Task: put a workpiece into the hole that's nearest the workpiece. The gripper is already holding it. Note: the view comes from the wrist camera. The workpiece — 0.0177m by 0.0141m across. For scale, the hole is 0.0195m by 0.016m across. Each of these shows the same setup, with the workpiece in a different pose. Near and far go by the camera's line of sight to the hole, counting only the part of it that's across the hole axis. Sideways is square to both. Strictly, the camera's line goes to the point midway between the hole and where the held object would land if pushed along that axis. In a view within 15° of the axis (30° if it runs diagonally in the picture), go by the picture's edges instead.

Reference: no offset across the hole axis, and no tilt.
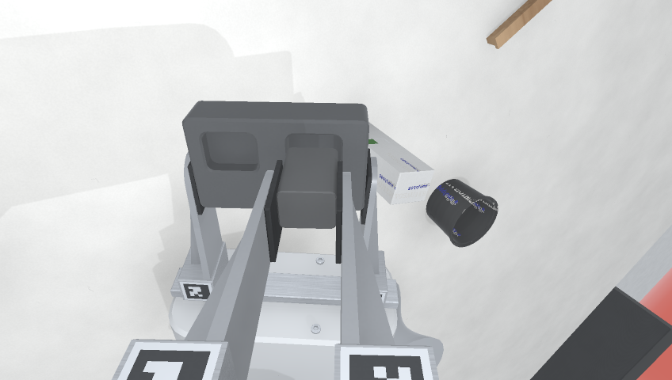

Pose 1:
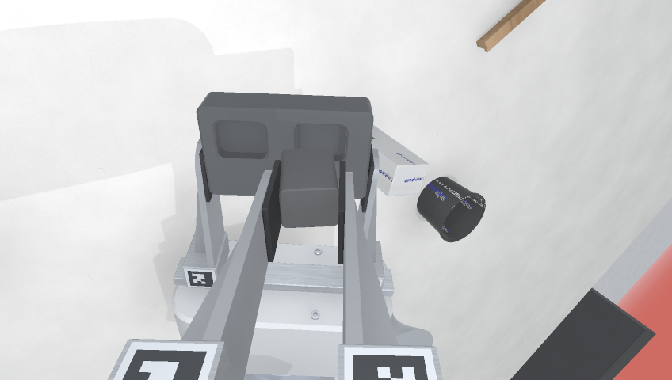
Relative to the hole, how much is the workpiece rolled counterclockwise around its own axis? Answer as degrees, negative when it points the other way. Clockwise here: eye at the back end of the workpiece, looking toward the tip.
+2
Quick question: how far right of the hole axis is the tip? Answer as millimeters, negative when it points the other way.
-4
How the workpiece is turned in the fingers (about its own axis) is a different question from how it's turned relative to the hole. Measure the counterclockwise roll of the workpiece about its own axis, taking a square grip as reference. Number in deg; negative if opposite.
0
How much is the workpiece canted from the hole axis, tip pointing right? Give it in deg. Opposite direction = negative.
-4
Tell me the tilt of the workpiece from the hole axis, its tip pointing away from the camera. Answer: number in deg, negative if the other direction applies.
+2
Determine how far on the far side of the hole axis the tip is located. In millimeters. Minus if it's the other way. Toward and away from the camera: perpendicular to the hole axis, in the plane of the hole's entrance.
0

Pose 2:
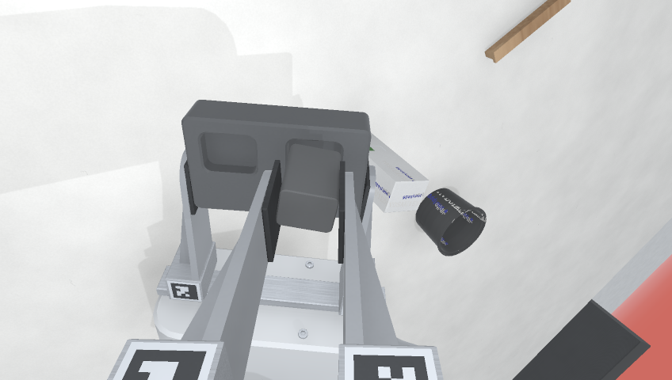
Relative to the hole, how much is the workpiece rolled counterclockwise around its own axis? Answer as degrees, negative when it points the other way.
-7
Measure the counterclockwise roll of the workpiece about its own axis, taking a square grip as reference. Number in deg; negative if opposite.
-11
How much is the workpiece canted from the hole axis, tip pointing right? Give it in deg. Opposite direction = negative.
0
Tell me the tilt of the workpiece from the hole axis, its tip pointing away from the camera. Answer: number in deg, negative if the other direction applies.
-2
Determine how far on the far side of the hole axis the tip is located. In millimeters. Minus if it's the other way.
-2

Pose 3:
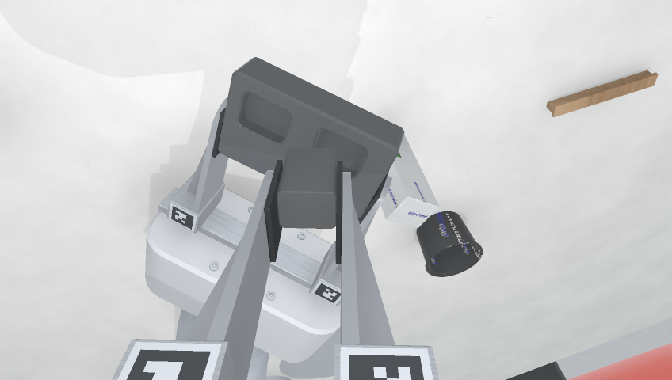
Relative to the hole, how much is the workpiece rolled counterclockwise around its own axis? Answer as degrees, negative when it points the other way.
+20
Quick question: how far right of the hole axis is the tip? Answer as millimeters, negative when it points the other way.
-6
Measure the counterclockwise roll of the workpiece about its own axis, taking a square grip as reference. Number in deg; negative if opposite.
0
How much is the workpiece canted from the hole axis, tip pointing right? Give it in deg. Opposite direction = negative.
-13
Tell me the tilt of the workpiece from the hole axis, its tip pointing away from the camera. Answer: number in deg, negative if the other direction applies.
+9

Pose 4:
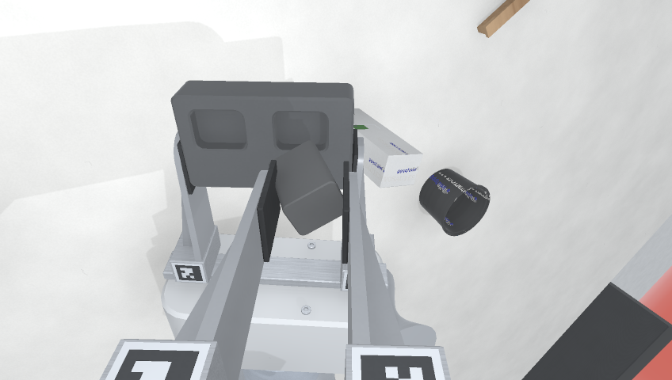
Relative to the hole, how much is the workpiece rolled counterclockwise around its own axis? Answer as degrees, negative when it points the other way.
+24
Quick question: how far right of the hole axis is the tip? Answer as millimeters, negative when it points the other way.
+1
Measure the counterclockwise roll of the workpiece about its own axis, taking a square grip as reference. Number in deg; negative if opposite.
+24
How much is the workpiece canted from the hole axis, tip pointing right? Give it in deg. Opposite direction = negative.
-18
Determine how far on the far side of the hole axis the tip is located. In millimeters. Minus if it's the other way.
+5
